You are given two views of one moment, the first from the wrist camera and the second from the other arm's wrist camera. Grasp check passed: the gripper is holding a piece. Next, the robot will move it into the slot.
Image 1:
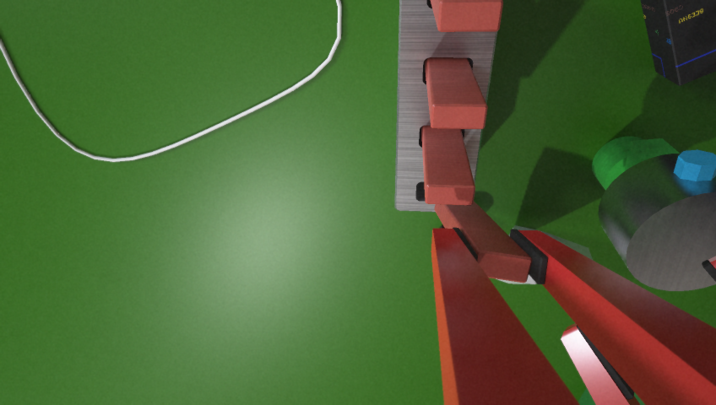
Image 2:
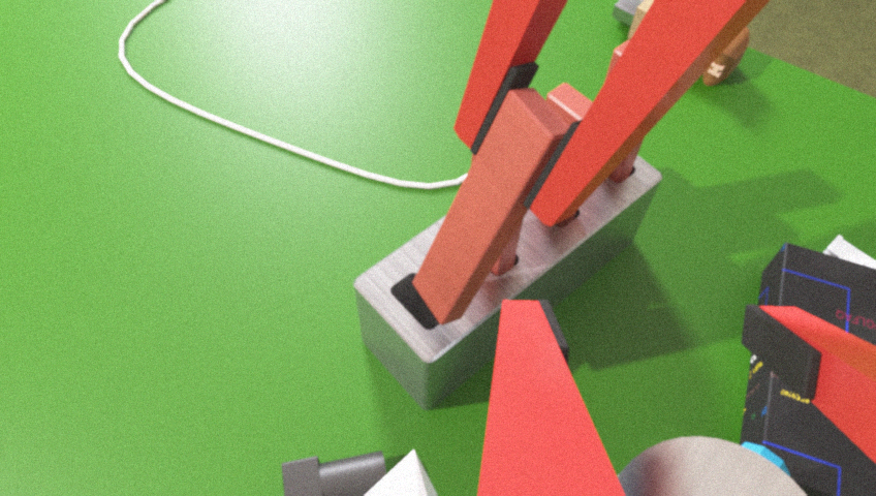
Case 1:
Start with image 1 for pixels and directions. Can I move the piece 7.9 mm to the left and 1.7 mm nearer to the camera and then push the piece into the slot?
Not yet. Swing the piece's back end 8° to the left and 19° further from the camera, pivoting on its tip. Turn it 9° anticlockwise, as seen from its back end. Then make that move, and guide it straight in.
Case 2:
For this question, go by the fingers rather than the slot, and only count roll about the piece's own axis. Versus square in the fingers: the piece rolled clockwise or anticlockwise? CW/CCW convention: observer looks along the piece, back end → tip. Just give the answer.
Clockwise
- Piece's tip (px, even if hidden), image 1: (453, 204)
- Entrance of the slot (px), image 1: (436, 192)
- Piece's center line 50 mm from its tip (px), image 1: (477, 236)
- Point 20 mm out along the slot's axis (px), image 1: (438, 213)
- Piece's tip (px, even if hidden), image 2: (436, 300)
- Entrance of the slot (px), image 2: (421, 300)
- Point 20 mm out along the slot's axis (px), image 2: (421, 271)
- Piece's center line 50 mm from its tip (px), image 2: (494, 196)
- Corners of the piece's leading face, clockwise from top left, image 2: (413, 283), (431, 278), (459, 317), (441, 324)
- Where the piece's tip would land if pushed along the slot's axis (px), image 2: (435, 316)
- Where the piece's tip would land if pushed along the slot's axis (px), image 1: (451, 193)
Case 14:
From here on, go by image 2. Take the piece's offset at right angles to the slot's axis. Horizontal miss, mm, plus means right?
5.2 mm
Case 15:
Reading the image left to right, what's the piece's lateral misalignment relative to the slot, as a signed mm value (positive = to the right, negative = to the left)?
+5.2 mm
